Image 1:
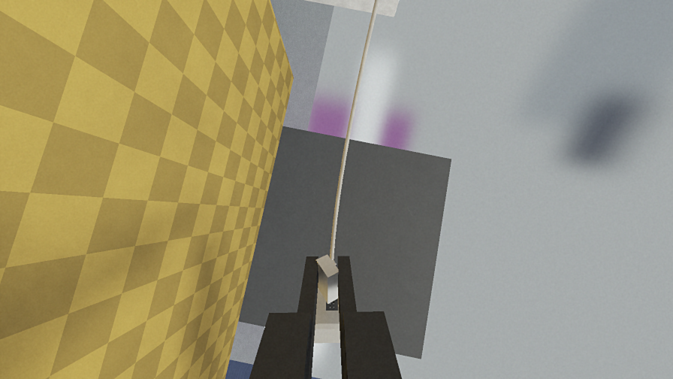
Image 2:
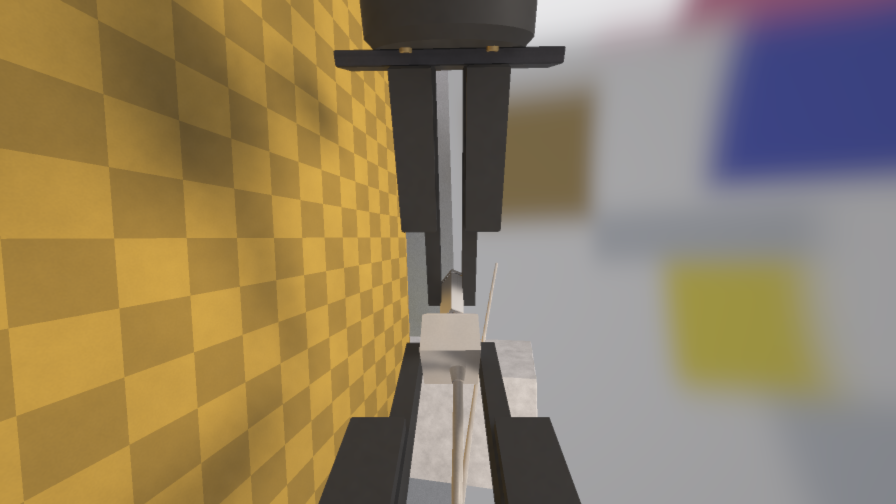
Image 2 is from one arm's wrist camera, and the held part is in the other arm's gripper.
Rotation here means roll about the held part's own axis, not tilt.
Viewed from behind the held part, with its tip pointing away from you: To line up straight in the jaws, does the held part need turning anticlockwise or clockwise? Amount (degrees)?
30.5° clockwise
